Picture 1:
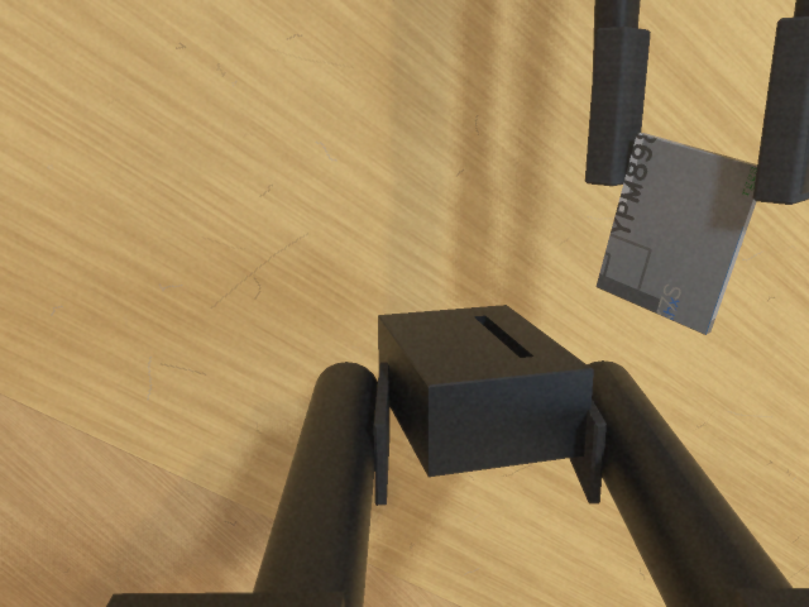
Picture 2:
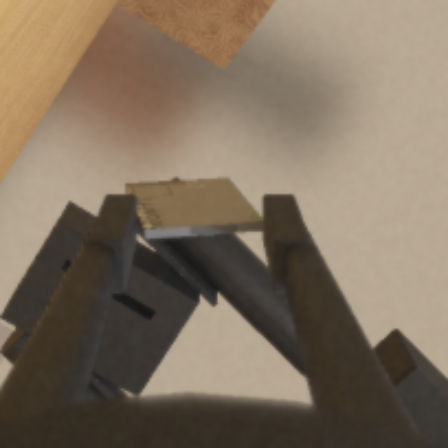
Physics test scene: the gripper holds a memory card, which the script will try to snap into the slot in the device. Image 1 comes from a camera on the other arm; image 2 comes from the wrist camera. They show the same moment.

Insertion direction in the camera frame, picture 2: [0.01, -0.16, 0.99]
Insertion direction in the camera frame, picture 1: [0.00, 0.96, 0.28]
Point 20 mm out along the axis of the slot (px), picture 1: (504, 229)
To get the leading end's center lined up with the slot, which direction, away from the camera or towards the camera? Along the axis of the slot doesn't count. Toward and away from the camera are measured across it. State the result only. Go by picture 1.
Towards
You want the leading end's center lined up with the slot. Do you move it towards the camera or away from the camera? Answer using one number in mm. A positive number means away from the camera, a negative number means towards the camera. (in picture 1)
-14.4
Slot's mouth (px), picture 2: (108, 290)
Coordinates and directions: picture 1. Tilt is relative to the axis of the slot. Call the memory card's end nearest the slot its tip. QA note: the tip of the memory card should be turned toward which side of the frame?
Right
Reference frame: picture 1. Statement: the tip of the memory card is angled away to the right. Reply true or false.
false
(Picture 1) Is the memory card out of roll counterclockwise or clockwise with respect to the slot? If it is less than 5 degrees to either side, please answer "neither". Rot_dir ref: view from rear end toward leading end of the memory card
Counterclockwise
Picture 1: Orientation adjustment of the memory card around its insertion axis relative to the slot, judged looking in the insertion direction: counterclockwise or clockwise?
clockwise
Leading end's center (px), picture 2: (177, 184)
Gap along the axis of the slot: 2.6 mm
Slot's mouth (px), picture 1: (501, 335)
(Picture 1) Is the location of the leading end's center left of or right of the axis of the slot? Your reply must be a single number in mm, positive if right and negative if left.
+27.6
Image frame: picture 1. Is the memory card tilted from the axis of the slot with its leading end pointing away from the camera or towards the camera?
Away
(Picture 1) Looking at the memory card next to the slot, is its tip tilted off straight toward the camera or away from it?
Its tip is tilted off away from the camera.
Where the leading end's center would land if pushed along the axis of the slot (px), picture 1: (649, 321)
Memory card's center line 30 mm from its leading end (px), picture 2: (203, 226)
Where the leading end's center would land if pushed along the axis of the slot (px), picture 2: (177, 181)
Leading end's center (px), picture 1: (650, 309)
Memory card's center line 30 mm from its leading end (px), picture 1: (696, 160)
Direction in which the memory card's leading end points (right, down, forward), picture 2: [-0.20, -0.16, 0.97]
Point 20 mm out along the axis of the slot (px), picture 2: (98, 326)
